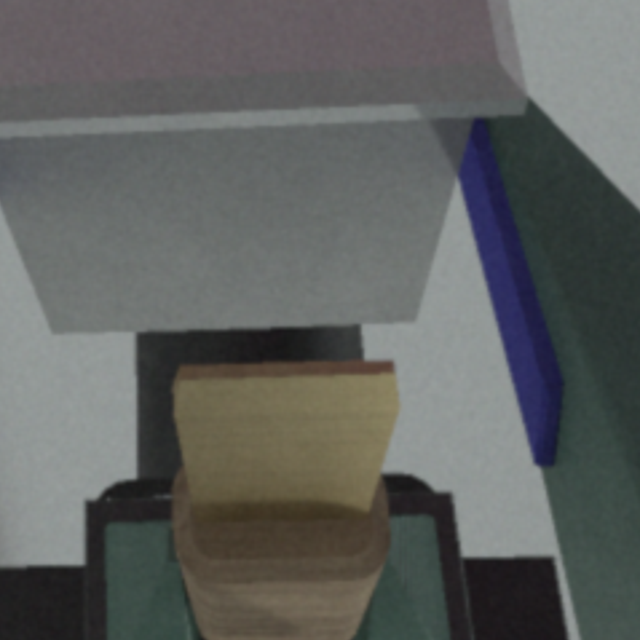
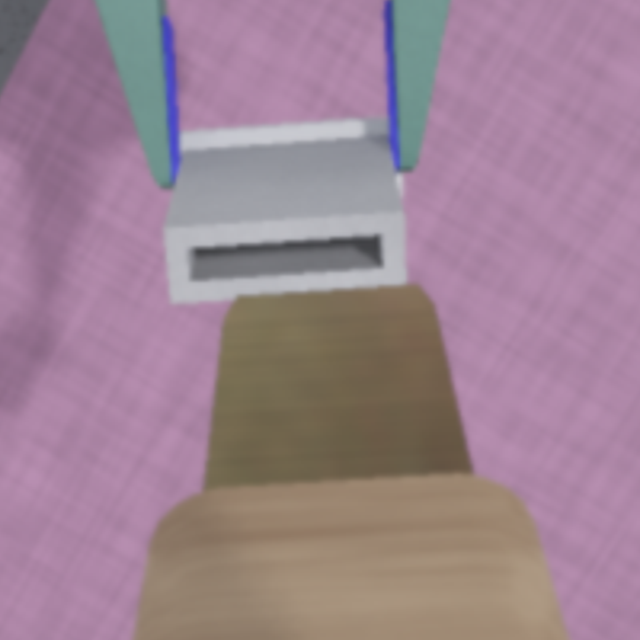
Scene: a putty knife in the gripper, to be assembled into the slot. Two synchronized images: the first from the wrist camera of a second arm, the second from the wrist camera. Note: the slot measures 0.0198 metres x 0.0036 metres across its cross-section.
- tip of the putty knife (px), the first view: (286, 369)
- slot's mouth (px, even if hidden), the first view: (228, 270)
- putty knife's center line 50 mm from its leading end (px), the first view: (280, 502)
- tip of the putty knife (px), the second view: (327, 294)
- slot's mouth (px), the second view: (285, 258)
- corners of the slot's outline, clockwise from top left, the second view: (186, 247), (383, 233), (384, 268), (189, 282)
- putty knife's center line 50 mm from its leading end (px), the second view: (340, 537)
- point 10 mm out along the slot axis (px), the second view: (285, 288)
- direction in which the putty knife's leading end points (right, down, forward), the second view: [0.04, -0.49, 0.87]
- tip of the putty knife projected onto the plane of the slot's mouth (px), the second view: (324, 238)
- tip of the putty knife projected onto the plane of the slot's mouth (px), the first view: (290, 293)
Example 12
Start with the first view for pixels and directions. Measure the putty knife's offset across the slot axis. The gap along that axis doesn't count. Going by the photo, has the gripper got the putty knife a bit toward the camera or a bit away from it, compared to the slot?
A bit toward the camera, 1.5 mm.
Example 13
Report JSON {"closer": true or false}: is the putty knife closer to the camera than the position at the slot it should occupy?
{"closer": true}
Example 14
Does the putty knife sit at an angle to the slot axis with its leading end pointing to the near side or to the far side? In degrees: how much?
0°
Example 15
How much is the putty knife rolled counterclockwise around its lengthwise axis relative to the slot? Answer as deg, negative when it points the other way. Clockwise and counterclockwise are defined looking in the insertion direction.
0
